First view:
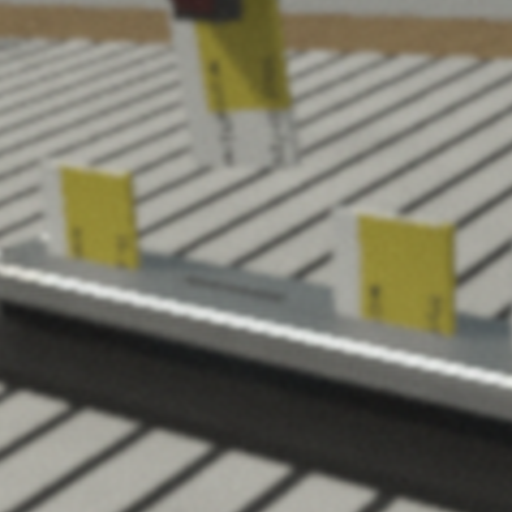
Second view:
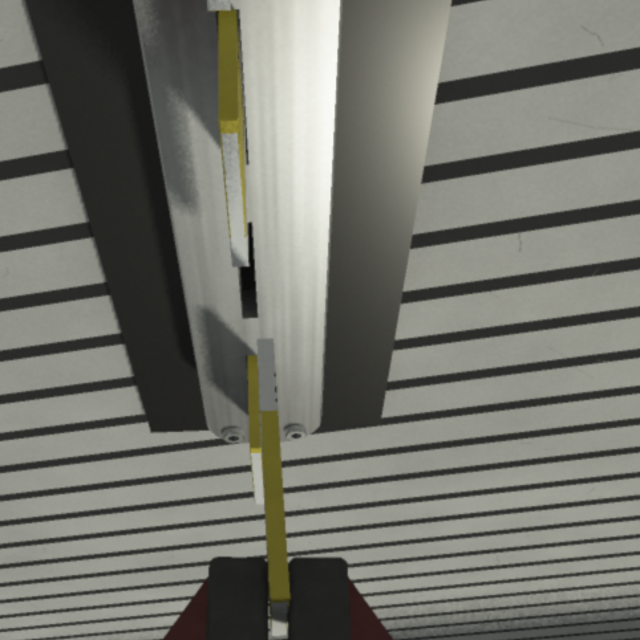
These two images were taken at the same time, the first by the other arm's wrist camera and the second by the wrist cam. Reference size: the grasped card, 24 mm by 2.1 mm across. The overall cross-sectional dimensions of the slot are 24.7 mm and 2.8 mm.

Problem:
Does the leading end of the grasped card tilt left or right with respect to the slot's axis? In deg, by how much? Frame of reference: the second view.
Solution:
left, 1°

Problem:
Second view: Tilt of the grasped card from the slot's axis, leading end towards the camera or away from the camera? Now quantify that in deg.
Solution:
towards, 7°

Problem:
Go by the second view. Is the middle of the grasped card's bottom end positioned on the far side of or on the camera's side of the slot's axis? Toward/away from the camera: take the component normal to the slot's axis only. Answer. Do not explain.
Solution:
camera's side

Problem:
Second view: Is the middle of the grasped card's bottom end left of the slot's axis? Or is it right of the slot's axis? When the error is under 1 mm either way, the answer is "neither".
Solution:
right

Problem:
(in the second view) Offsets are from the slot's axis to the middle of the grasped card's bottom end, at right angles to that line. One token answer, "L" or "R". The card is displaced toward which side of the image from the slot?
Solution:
R

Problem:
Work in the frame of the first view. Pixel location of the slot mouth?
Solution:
(233, 288)

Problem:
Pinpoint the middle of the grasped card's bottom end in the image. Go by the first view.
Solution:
(246, 166)

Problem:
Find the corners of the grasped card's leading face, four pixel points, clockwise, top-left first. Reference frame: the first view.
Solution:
(193, 167), (201, 164), (302, 165), (294, 168)

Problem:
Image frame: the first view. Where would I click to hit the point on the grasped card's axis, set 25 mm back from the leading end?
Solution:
(225, 26)

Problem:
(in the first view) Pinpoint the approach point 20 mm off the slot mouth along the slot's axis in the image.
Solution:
(227, 185)

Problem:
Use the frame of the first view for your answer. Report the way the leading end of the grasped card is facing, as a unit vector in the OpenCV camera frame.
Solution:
[0.17, 0.94, 0.31]

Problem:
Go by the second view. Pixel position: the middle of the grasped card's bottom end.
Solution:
(265, 378)

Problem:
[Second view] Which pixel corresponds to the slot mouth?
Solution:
(246, 273)

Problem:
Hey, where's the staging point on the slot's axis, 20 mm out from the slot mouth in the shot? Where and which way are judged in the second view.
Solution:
(249, 376)

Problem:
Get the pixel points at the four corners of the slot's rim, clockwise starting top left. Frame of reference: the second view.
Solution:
(233, 222), (252, 222), (258, 317), (242, 318)

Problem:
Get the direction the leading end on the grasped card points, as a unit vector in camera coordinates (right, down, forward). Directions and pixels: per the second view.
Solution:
[-0.05, -0.86, 0.51]

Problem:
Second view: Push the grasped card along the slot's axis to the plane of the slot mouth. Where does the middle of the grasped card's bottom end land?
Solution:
(260, 244)

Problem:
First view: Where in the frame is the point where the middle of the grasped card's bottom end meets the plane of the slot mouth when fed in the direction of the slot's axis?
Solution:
(253, 298)
